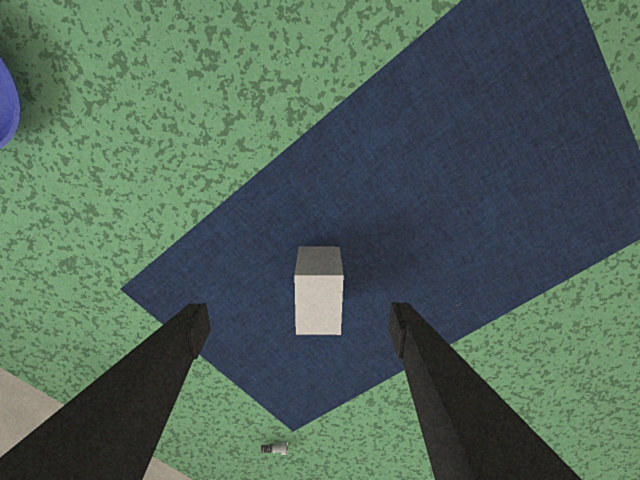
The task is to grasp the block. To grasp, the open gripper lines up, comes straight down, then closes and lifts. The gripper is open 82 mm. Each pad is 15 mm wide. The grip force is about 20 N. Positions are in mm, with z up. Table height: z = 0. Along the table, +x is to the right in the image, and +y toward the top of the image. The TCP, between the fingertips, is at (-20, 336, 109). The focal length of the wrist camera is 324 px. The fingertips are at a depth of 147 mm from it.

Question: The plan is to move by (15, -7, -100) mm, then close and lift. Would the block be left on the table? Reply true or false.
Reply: true

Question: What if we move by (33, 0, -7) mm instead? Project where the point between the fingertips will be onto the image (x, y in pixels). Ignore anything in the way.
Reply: (369, 307)

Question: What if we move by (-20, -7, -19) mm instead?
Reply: (262, 304)

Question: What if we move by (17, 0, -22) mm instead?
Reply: (334, 289)

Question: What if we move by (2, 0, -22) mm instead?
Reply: (305, 289)
